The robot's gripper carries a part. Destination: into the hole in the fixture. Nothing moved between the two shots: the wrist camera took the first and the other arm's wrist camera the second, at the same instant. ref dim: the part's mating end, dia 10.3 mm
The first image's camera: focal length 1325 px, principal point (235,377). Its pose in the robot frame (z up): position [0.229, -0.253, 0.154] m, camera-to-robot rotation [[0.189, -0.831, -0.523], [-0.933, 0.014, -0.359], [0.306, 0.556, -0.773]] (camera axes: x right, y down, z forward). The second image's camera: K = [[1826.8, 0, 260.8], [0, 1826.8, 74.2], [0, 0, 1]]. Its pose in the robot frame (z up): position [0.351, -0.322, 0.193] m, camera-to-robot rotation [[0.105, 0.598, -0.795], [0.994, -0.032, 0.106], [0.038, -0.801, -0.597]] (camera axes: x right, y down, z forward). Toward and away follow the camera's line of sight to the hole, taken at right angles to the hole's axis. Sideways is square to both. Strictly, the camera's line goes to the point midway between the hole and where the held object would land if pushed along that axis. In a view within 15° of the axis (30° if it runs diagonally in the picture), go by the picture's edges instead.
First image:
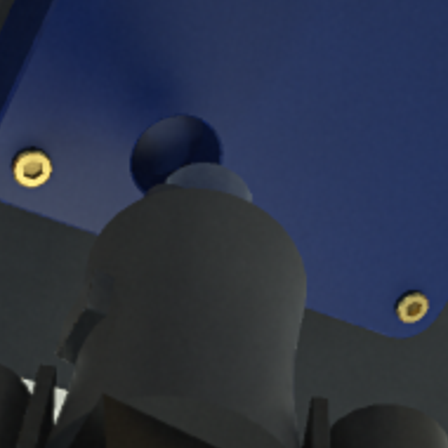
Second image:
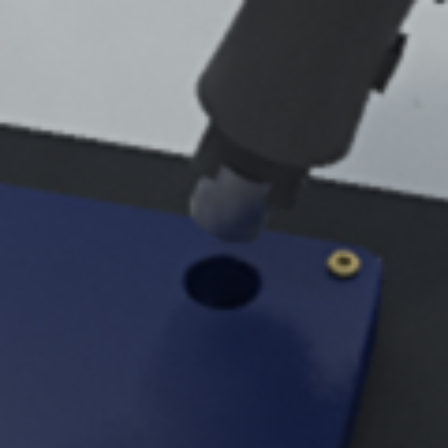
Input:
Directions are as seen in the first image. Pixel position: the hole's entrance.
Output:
(176,160)
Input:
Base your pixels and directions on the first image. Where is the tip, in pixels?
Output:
(205,204)
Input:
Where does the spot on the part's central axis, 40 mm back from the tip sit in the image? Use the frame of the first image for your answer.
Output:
(179,423)
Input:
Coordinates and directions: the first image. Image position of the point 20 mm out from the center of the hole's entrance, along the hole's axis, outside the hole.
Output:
(229,243)
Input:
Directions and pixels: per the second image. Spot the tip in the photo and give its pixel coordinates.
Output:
(224,218)
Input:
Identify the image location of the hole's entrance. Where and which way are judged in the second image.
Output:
(222,281)
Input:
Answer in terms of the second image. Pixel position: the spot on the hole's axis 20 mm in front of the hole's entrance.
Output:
(226,168)
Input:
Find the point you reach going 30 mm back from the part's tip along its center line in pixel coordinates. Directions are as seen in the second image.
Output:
(310,37)
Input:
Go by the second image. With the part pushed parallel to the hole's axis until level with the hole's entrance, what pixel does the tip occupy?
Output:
(222,281)
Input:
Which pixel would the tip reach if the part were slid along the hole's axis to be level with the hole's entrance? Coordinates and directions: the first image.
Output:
(177,159)
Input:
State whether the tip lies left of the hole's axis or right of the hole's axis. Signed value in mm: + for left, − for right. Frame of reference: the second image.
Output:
0.0
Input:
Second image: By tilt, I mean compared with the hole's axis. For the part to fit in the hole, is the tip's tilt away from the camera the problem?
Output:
No
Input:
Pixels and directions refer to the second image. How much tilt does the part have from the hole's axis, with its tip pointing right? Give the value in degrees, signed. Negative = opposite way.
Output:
-19
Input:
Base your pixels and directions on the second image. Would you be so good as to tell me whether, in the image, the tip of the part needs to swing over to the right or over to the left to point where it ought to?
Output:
It needs to swing 19° over to the right.
